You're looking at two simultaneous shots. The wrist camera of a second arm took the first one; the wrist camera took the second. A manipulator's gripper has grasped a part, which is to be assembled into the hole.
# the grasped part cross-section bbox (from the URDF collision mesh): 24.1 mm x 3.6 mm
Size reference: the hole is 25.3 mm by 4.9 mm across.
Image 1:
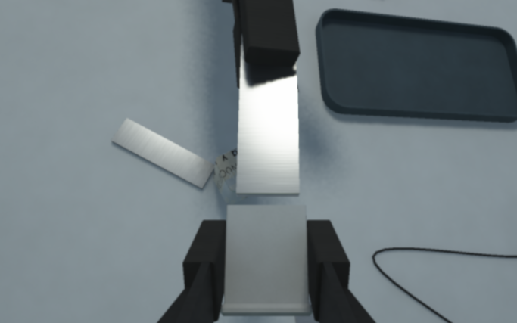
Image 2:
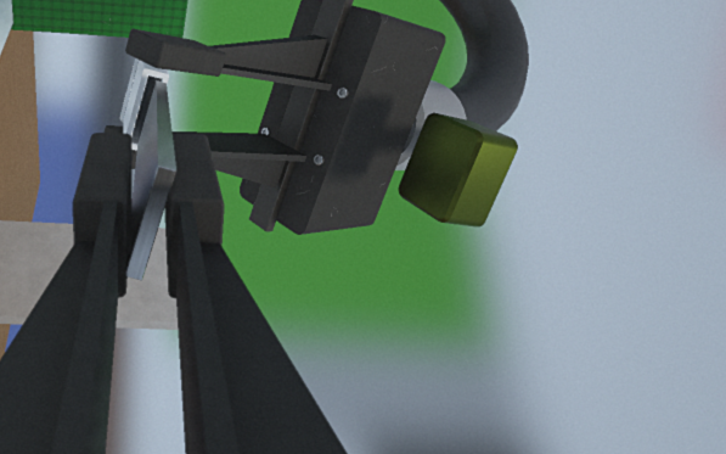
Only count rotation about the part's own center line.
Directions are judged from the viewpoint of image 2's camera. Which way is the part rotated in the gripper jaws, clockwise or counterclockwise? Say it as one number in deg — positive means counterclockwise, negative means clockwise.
-15

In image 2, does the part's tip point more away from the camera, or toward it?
away

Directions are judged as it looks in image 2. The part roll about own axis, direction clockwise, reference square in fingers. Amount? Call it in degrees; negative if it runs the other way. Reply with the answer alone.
15

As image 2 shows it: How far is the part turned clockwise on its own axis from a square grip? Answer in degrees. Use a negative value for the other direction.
15

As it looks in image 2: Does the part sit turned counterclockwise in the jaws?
no
